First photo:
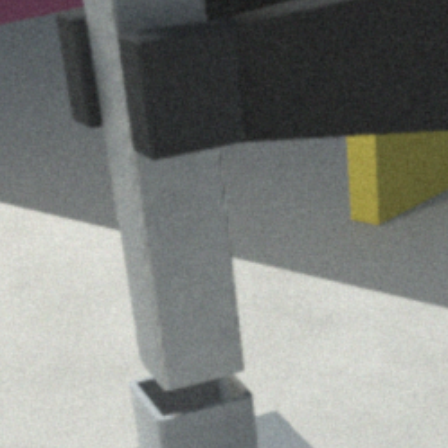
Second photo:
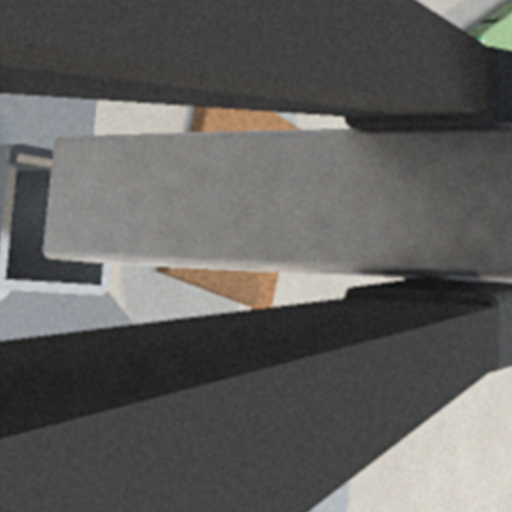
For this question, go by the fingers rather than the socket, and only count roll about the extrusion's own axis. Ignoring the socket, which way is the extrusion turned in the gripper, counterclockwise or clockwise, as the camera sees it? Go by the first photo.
It's turned clockwise in the gripper.

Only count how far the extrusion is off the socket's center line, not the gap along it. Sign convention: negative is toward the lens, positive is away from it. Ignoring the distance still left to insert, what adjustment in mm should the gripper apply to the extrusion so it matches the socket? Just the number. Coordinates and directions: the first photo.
2.5

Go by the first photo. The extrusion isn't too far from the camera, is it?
No, it isn't.

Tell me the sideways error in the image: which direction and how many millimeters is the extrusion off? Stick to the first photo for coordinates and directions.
Right, 0.8 mm
